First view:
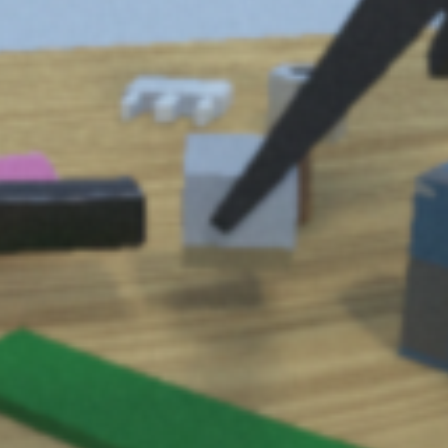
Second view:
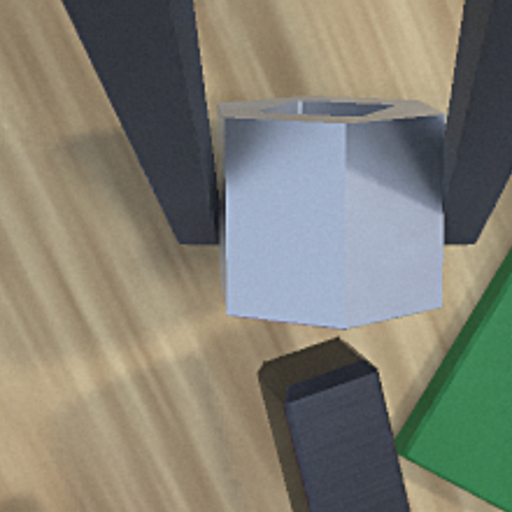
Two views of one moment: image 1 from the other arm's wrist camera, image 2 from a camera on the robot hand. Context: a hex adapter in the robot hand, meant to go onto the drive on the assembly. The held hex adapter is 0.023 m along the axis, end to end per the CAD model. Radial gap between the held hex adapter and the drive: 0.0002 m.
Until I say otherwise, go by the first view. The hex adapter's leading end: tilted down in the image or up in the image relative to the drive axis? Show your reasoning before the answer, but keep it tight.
Leading end at [184, 200]
20 mm back along its center line: [278, 203]
If it were straight, that would be at [275, 196]
The difference has a component of 7.8 px down in the image
At about 4.66 px/mm, that's 7.8 / 4.66 = 1.7 mm
Its tail end leans asin(1.7 / 20) = 5° that way, so its leading end points up in the image
Answer: Up
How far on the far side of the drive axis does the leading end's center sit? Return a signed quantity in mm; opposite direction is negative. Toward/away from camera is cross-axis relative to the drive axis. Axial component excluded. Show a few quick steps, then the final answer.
The first view: leading end at [184, 200], drive at [142, 212]
The second view: leading end at [327, 296], drive at [313, 360]
Let g be the gap along the axis, d the offset away from the first view's camera, and s the offset downward in the first view
s ≈ -2.0 mm
In the first view it looks 9.1 mm out along the axis: 0.99 g - 0.16 d = 9.1
In the second view it looks 3.5 mm across the axis (right is positive): -0.99 d + 0.1 s = 3.5
Solving: g = 8.6 mm, d = -3.7 mm
Answer: -3.7
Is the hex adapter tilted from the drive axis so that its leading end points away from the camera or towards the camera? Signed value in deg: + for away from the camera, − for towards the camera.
13
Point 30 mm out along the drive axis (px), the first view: [277, 205]
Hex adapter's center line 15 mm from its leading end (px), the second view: [327, 174]
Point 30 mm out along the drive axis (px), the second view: [256, 131]
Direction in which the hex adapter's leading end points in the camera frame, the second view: [0.00, 0.98, 0.19]
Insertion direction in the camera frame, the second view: [0.22, 0.94, 0.26]
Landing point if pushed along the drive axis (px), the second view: [342, 360]
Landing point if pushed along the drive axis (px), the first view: [144, 202]
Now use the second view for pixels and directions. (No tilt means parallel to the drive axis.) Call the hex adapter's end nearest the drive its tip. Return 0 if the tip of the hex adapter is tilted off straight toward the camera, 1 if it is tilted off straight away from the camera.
0
